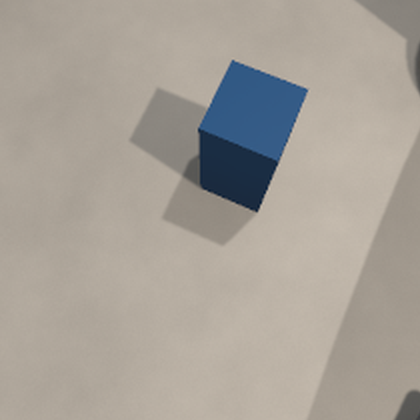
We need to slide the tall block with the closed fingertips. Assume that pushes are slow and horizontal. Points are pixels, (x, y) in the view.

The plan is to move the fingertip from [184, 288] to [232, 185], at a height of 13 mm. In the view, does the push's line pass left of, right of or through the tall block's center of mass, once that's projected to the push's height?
Through it

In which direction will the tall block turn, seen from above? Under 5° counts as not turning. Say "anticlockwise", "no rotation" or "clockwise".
no rotation
